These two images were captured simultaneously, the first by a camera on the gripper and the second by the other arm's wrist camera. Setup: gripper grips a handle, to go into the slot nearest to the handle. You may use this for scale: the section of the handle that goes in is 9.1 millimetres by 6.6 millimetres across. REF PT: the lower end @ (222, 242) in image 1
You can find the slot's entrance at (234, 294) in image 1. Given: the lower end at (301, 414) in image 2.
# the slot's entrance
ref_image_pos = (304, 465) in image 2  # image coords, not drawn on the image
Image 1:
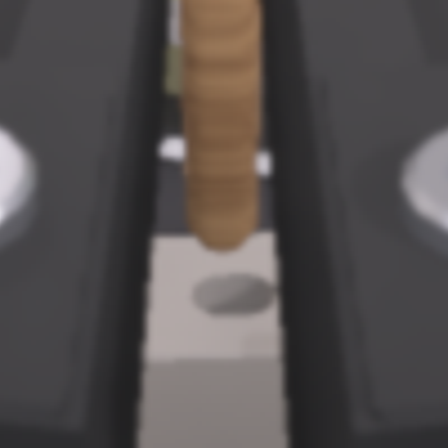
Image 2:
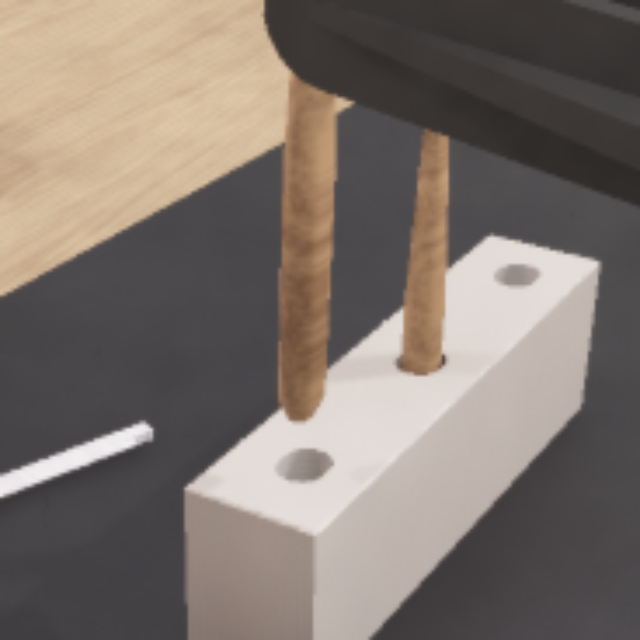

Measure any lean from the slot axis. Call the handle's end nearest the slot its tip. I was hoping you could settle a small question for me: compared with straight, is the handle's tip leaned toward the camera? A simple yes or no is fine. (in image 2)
No

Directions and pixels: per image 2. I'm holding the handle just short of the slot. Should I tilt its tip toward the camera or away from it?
Toward the camera.

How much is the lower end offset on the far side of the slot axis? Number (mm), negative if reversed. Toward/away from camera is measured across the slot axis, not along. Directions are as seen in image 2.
-1

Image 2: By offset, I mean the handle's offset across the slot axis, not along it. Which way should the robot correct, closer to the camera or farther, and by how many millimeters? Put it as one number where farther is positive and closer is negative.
+1 mm

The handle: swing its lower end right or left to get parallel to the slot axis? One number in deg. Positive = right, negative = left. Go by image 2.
1

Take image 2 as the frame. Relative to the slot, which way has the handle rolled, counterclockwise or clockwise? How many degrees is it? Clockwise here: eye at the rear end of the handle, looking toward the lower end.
4° clockwise
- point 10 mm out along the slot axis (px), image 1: (235, 247)
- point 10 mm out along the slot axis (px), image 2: (305, 416)
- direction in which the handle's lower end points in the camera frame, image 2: [0.01, 0.82, 0.58]
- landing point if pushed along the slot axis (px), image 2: (299, 469)
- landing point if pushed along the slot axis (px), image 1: (222, 295)

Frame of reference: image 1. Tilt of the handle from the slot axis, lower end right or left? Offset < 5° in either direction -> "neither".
neither

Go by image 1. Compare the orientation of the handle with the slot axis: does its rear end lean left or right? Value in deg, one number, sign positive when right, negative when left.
-1
